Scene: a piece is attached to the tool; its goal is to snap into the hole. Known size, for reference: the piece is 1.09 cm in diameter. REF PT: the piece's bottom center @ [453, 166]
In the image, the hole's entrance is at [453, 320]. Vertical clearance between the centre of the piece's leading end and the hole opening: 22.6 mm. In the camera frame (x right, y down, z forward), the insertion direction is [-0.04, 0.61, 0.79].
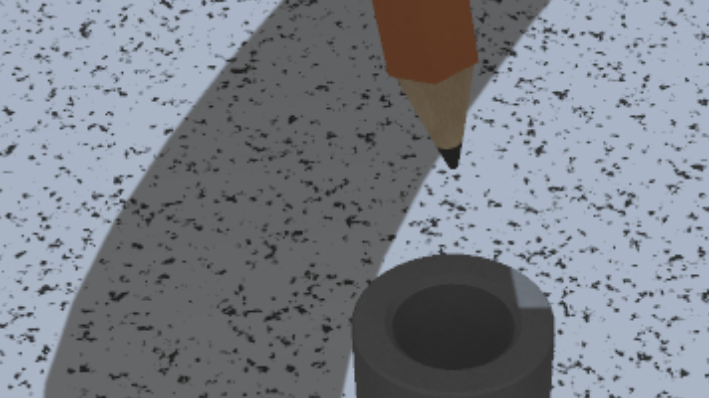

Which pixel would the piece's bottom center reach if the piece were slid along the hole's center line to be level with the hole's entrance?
[453, 315]
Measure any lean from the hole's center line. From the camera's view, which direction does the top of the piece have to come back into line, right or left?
Right
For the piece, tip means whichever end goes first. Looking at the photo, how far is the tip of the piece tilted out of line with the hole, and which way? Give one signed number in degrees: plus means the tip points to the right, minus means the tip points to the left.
9°
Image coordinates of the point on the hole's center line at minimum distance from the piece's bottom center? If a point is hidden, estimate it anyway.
[453, 171]
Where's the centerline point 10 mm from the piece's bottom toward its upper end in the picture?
[438, 89]
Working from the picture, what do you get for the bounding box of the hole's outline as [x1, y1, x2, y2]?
[392, 278, 514, 364]
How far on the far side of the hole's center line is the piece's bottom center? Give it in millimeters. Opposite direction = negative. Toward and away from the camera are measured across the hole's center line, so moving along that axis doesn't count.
1
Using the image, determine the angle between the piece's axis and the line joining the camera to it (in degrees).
53
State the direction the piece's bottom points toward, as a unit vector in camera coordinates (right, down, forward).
[0.11, 0.62, 0.77]
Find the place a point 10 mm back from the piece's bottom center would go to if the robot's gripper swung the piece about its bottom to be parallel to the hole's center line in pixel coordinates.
[453, 90]
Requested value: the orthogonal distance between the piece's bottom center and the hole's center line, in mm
1
